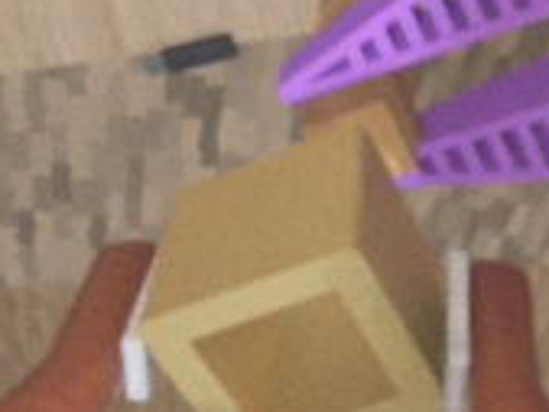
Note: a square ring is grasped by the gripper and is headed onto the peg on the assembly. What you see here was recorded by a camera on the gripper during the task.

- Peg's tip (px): [360, 150]
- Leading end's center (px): [313, 230]
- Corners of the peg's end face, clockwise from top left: [301, 130], [383, 100], [417, 168], [338, 197]
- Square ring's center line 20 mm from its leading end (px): [299, 355]
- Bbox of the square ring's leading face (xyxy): [173, 119, 443, 329]
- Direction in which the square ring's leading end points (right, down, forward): [-0.08, -0.50, 0.86]
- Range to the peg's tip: 14.1 cm
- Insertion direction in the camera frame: [-0.08, -0.50, 0.86]
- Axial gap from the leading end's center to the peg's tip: 21.7 mm
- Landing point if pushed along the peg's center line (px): [324, 130]

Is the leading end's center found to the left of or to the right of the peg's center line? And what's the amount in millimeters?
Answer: Left, 5.0 mm

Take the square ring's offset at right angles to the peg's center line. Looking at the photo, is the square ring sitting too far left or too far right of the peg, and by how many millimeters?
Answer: Too far left, 5.0 mm

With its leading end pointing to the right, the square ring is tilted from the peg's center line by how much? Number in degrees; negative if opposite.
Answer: 0

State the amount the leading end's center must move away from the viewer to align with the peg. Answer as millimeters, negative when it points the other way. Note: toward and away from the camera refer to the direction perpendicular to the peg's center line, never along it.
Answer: 2.7

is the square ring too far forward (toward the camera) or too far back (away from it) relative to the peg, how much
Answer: too far forward, 2.7 mm

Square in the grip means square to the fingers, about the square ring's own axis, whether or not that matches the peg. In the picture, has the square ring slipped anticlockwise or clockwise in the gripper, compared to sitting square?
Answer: anticlockwise

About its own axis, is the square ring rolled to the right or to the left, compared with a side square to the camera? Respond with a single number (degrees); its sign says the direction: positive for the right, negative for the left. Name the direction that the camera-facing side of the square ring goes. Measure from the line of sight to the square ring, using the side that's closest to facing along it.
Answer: -31
